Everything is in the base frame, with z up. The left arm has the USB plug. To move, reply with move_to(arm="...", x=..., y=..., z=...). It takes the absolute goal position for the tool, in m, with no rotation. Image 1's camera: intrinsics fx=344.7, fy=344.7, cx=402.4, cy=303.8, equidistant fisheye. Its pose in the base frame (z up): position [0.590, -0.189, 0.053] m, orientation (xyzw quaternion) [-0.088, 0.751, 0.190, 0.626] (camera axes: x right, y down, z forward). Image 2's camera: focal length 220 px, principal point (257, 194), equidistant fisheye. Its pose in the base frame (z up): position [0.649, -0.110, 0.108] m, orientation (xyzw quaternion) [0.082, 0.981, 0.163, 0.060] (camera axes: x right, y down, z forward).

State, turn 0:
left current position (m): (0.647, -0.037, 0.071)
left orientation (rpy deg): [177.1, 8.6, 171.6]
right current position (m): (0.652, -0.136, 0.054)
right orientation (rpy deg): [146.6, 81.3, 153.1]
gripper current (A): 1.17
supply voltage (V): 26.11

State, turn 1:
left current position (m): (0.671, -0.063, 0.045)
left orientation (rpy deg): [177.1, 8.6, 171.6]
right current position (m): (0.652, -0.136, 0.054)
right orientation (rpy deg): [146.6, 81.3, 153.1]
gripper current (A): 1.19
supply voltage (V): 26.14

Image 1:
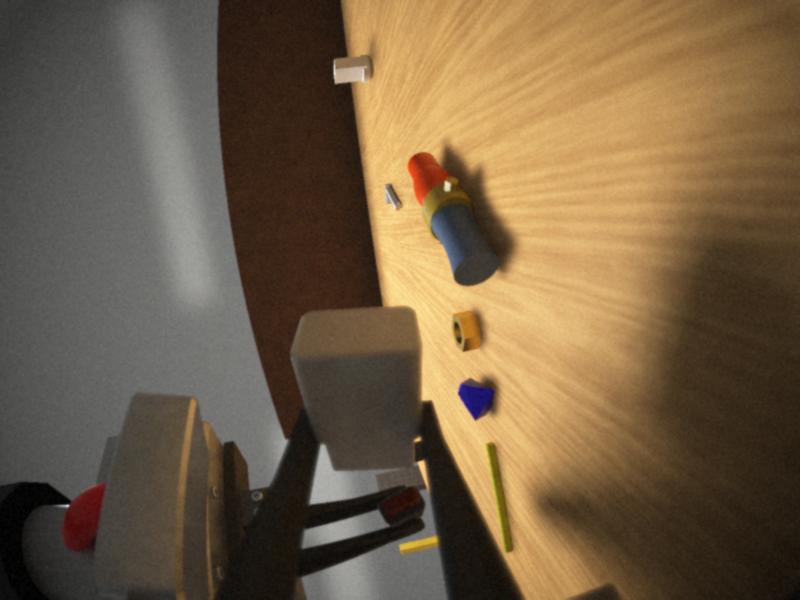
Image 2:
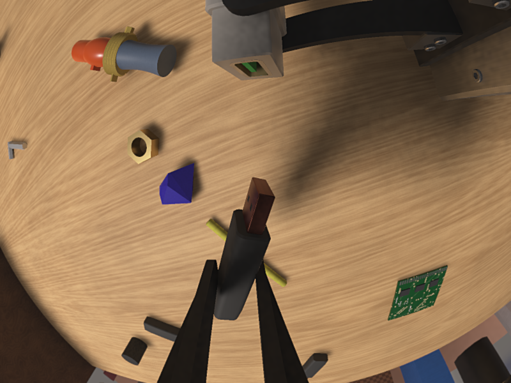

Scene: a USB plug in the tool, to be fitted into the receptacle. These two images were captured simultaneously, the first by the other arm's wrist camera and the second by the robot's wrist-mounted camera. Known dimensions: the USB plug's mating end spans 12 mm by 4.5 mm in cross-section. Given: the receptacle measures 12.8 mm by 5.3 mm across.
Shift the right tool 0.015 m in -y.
move_to(arm="right", x=0.652, y=-0.151, z=0.054)
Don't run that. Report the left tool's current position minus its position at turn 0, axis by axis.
(0.024, -0.026, -0.026)
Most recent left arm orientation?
[177.1, 8.6, 171.6]
